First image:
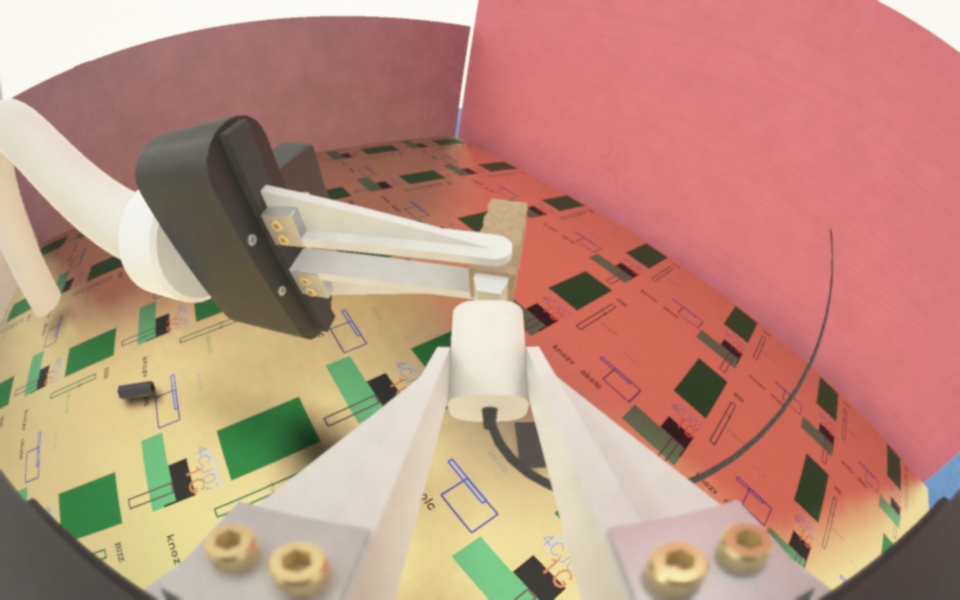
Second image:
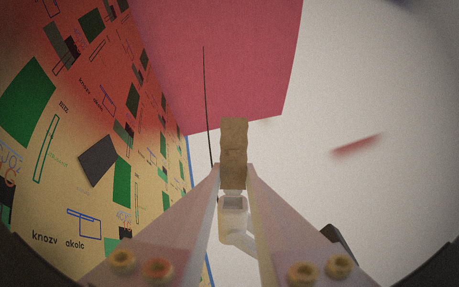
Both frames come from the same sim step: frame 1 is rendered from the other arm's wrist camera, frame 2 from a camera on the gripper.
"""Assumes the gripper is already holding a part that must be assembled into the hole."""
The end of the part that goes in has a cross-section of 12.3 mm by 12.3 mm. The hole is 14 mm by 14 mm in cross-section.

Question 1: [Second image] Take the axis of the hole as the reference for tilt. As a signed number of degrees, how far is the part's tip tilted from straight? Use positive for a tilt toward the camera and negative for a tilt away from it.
+11°

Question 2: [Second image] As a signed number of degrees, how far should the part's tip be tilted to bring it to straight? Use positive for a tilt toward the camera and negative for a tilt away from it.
-11°
